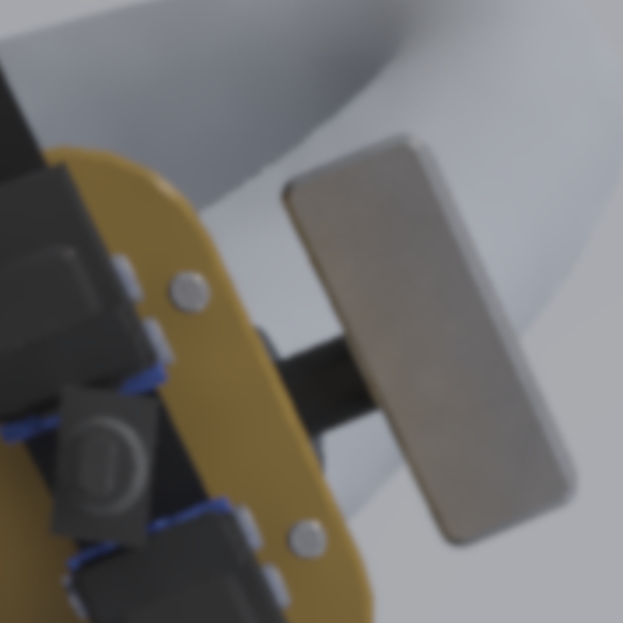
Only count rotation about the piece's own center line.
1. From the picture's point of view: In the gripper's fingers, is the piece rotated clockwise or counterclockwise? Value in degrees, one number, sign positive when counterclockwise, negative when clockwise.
-30.8
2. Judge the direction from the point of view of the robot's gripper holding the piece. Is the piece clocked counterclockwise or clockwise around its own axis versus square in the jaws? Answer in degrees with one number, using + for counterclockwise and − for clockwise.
30.8
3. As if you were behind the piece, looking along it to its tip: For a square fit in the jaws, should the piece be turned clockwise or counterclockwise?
Clockwise
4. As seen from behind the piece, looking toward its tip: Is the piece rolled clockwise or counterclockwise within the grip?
Counterclockwise
